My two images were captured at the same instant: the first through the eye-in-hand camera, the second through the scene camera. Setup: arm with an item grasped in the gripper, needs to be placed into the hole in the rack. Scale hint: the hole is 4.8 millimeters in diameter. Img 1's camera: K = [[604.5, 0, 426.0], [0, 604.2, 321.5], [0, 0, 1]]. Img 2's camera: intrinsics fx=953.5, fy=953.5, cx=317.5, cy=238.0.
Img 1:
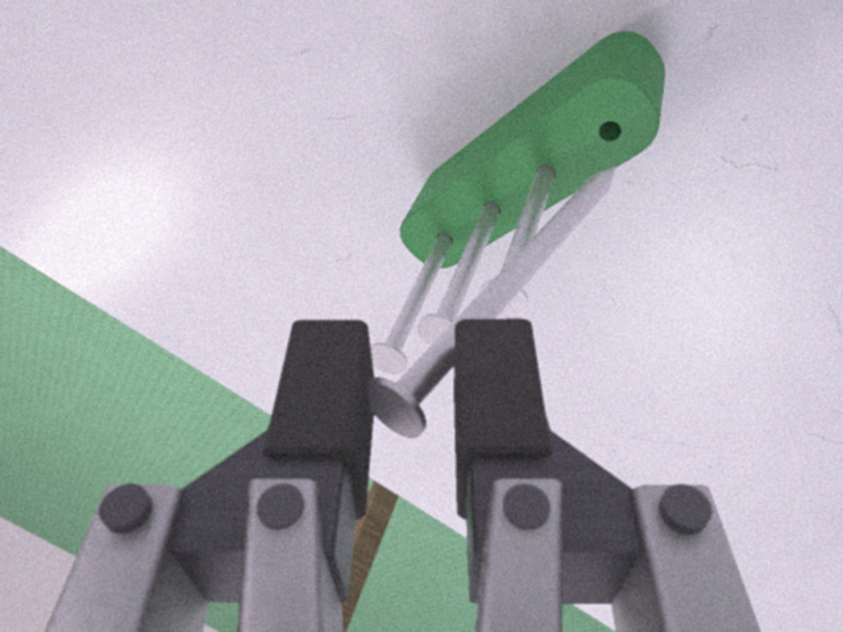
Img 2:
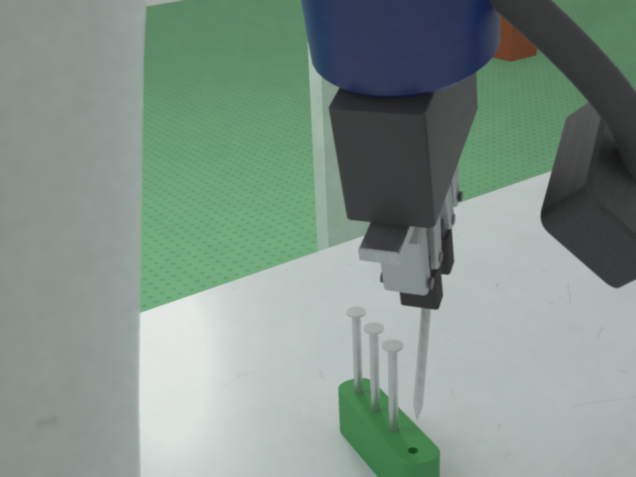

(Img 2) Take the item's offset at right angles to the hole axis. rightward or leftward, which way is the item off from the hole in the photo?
rightward
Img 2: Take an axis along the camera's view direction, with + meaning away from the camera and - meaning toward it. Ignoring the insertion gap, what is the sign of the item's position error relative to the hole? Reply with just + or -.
-
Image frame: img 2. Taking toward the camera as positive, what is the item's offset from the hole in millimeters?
2.8 mm
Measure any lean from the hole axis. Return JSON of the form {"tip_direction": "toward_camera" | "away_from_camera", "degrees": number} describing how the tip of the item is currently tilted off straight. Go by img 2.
{"tip_direction": "toward_camera", "degrees": 17}
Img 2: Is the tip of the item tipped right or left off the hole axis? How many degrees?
5° left
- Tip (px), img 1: [613, 168]
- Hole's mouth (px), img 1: [609, 131]
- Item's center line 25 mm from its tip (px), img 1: [553, 234]
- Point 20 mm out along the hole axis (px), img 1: [598, 181]
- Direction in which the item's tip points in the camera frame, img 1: [0.58, -0.59, 0.56]
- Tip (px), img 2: [416, 419]
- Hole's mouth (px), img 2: [412, 450]
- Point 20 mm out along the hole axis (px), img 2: [412, 412]
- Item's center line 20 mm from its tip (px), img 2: [420, 374]
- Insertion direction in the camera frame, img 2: [0.04, 0.91, 0.42]
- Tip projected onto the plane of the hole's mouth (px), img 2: [416, 454]
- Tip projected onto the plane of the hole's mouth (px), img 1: [623, 122]
